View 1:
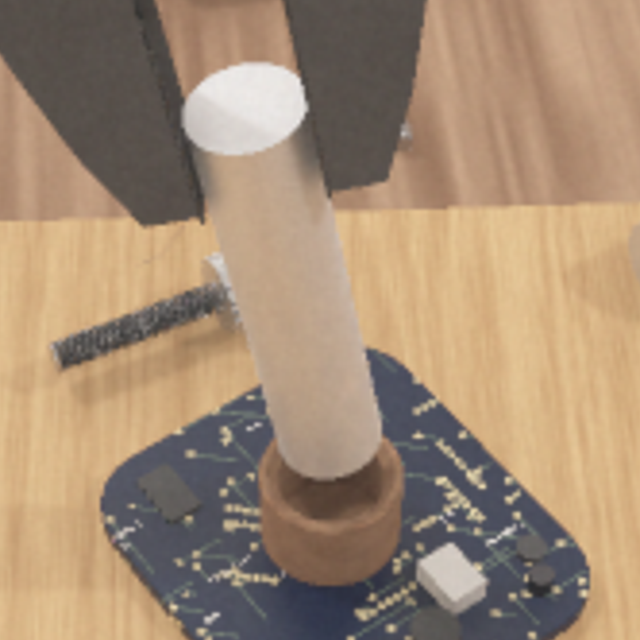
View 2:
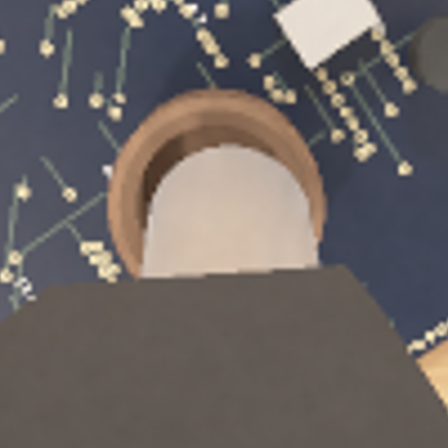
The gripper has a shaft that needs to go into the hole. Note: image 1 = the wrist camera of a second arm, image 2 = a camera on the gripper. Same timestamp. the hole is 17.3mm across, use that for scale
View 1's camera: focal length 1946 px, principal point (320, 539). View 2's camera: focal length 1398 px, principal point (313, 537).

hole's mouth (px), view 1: (331, 472)
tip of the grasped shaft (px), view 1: (330, 436)
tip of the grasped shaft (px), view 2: (230, 227)
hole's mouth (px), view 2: (216, 210)
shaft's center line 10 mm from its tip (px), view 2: (230, 261)
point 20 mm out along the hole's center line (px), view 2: (214, 239)
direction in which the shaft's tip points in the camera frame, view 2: [-0.06, -0.51, 0.86]
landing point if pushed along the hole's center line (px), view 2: (230, 212)
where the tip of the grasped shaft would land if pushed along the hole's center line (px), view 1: (329, 479)
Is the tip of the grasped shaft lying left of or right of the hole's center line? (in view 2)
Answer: right
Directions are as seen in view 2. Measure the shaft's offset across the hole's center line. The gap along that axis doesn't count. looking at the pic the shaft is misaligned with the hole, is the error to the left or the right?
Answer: to the right
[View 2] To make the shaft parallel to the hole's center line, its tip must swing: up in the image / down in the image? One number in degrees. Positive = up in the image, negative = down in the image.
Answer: -10
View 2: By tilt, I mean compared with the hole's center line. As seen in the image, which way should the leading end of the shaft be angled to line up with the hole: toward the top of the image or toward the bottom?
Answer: bottom
